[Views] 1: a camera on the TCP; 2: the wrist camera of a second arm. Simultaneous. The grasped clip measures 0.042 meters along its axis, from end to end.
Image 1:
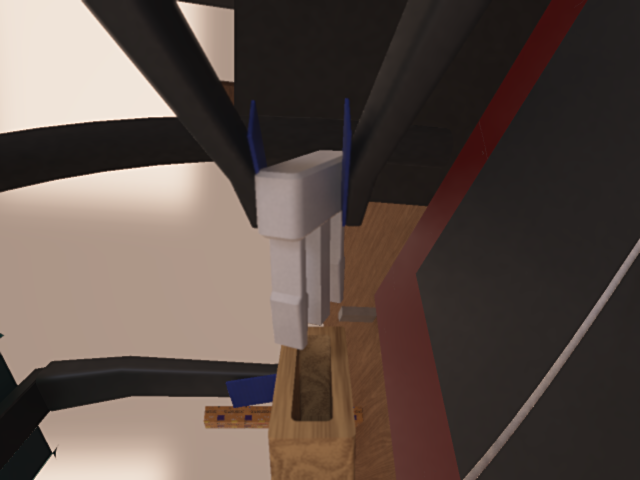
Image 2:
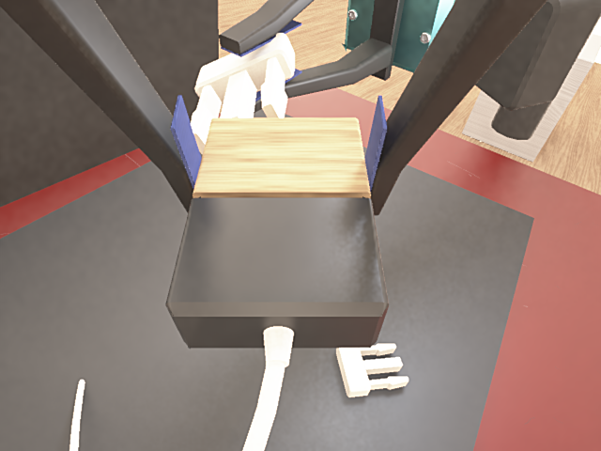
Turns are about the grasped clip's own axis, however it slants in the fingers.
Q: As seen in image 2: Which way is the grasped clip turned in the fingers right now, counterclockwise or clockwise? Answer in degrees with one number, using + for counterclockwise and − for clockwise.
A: +23.2
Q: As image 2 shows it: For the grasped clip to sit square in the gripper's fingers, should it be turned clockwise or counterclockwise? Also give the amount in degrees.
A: clockwise, 23.2 degrees
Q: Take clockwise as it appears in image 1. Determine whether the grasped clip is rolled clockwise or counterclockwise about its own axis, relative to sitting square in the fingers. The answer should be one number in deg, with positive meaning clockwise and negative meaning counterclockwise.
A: +23.2
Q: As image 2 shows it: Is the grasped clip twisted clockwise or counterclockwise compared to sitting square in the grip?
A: counterclockwise
